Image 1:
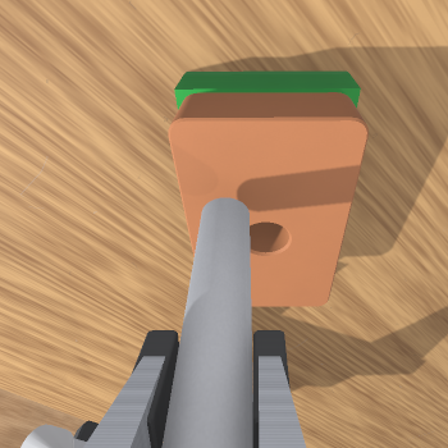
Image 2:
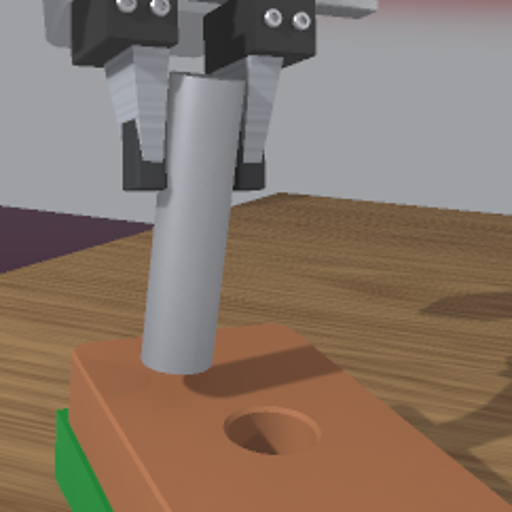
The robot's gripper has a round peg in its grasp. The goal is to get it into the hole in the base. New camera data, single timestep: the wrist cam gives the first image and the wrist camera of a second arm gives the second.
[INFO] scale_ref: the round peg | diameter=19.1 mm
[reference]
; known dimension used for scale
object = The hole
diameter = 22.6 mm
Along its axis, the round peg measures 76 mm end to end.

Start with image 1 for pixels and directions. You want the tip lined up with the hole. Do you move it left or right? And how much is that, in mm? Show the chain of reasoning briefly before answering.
Tip at [225, 215], hole at [265, 239]
Gap along the axis ≈ 9.1 mm
Pushed straight in, it lands at [227, 198]
Its miss has a component of 39.6 px left
Scale that way ≈ 2.21 px/mm
Offset = 39.6 / 2.21 = 17.9 mm
Answer: 17.9 mm right

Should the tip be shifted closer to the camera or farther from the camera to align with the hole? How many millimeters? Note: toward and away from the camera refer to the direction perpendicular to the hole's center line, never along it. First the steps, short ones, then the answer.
Image 1: tip at [225, 215], hole at [265, 239]
Image 2: tip at [176, 360], hole at [272, 429]
Let g be the gap along the axis, d the offset away from image 1's camera, and s the offset to the right in image 1
s ≈ -17.9 mm
In image 1 it looks -9.5 mm out along the axis: 0.79 g + 0.61 d + 0.05 s = -9.5
In image 2 it looks 15.4 mm out along the axis: 0.88 g - 0.43 d + 0.21 s = 15.4
Solving: g = 9.1 mm, d = -25.9 mm
Answer: 25.9 mm farther

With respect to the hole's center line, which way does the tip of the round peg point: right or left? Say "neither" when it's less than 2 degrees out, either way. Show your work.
Tip at [225, 215]
50 mm back along its center line: [214, 364]
If it were straight, that would be at [205, 366]
The difference has a component of 9.3 px right
At about 3.97 px/mm, that's 9.3 / 3.97 = 2.3 mm
Its back end leans asin(2.3 / 50) = 3° that way, so its tip points left
Answer: left

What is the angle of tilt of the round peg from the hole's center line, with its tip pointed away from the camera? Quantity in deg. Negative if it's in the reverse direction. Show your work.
Tip at [225, 215]
50 mm back along its center line: [214, 364]
If it were straight, that would be at [205, 366]
The difference has a component of 1.6 px closer to the camera
At about 1.61 px/mm, that's 1.6 / 1.61 = 1.0 mm
Its back end leans asin(1.0 / 50) = 1° that way, so its tip points farther from the camera
Answer: 1
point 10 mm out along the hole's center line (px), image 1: [266, 258]
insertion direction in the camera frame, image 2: [-0.10, 0.97, 0.23]
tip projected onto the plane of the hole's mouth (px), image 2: [174, 391]

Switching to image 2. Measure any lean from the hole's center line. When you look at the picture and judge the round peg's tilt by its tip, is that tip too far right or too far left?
The tip is too far left.

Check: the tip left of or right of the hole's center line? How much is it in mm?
26.3 mm left

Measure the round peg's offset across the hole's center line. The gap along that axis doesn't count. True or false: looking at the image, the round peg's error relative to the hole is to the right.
False
